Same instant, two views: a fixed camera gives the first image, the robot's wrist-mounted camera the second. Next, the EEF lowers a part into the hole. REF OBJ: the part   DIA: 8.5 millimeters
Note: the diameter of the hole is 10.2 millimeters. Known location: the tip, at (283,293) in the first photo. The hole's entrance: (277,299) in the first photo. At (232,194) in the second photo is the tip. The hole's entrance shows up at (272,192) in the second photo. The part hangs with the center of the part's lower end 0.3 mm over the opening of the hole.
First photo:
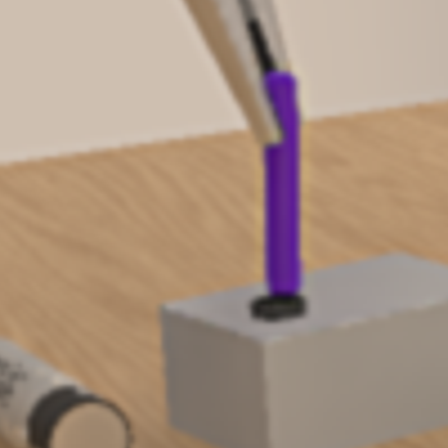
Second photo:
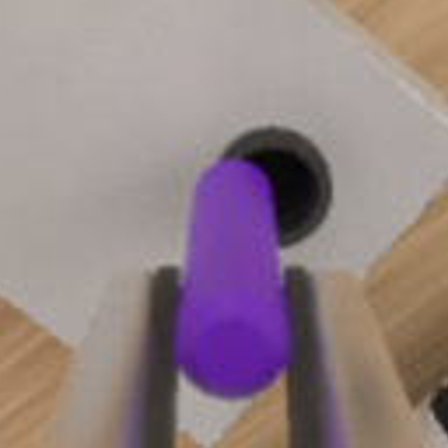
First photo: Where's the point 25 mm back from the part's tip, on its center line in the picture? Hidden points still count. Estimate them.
(281,190)
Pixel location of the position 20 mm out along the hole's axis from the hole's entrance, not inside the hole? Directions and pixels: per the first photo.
(272,216)
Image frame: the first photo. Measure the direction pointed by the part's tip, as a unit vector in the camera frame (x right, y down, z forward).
[0.05, 0.94, 0.35]
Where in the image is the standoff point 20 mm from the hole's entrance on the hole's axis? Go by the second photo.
(278,248)
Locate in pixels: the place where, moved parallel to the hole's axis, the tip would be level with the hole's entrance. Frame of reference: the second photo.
(232,193)
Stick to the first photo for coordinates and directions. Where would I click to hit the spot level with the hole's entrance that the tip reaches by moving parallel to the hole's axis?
(283,294)
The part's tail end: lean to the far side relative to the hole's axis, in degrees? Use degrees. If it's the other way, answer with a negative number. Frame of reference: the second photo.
-3
